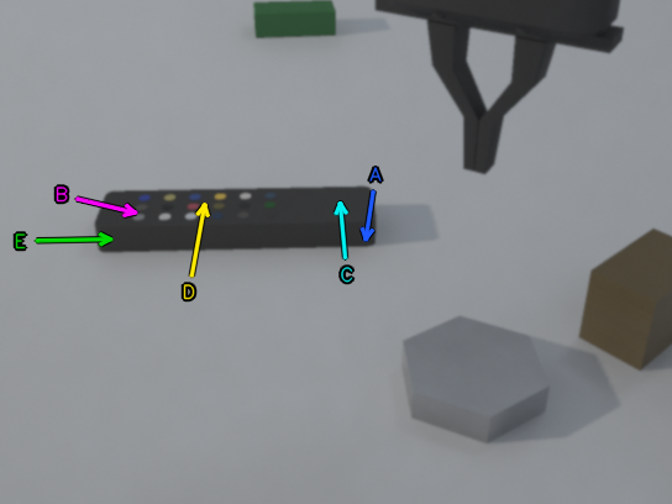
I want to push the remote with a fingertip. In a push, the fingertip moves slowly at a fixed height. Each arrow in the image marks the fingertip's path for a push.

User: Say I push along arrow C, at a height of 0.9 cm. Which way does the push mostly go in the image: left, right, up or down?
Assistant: up

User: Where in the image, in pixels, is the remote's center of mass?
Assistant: (238, 218)

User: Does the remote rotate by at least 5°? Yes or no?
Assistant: Yes
